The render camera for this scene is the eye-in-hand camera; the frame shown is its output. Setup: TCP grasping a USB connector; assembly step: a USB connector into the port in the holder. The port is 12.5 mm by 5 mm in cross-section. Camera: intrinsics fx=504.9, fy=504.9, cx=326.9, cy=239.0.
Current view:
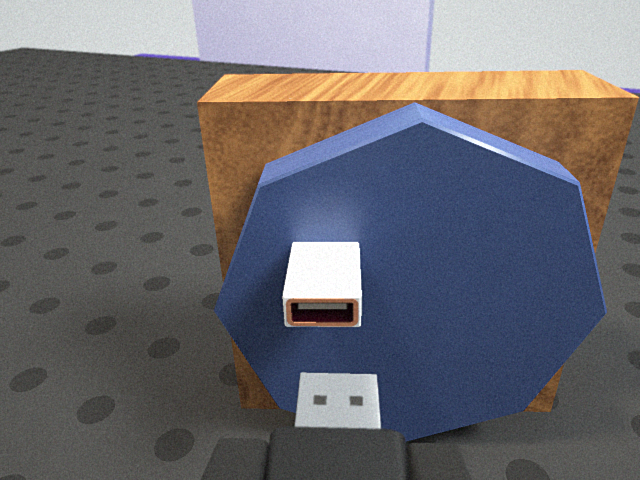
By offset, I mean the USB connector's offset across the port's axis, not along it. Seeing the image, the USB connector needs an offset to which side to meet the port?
The left

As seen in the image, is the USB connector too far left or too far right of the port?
Too far right

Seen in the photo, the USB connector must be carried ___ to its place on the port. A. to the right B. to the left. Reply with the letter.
B

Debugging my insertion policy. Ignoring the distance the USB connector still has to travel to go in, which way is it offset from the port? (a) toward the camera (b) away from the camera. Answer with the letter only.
a
